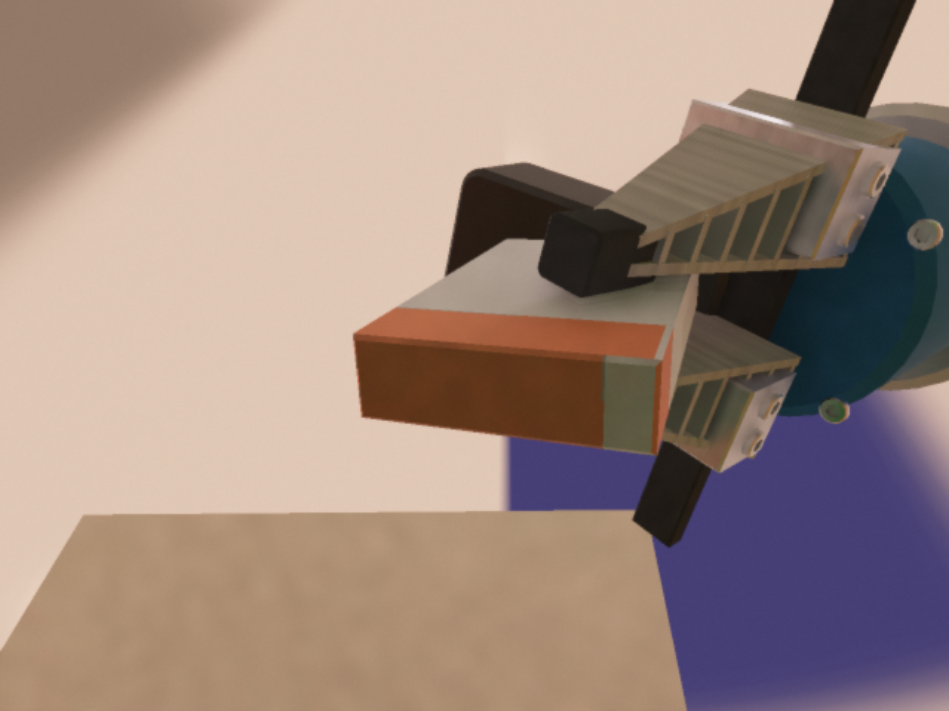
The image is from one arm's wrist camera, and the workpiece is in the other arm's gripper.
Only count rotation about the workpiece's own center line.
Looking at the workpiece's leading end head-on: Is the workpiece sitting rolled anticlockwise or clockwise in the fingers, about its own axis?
Anticlockwise
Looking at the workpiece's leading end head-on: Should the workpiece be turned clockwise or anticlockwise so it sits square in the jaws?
Clockwise
